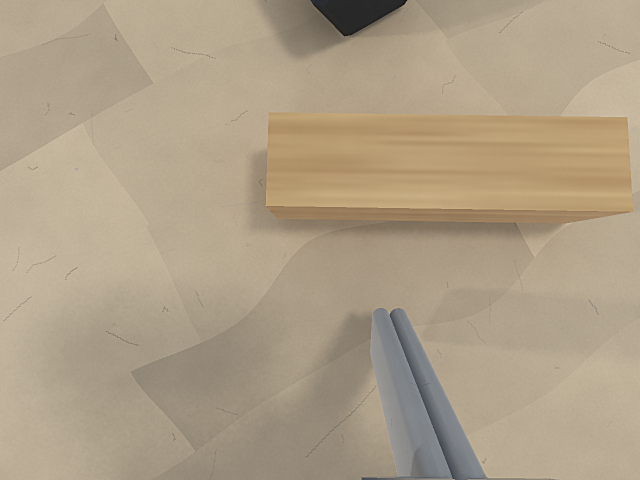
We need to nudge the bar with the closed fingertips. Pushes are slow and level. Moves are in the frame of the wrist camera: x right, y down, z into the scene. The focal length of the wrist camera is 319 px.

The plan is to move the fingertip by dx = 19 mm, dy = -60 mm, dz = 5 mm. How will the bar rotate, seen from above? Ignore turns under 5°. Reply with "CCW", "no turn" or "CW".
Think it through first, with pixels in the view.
The push goes from (387, 331) to (434, 173).
In the view, it goes mostly up.
The center of mass is at (432, 173).
The push's line passes through the center of mass.
Pushing up, through the center of mass, slides it with almost no turn.
Answer: no turn

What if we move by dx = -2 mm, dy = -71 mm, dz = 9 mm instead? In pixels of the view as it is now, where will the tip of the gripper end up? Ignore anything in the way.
(377, 146)

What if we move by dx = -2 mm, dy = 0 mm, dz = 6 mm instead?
(378, 327)

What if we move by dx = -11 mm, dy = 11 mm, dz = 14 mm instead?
(353, 347)
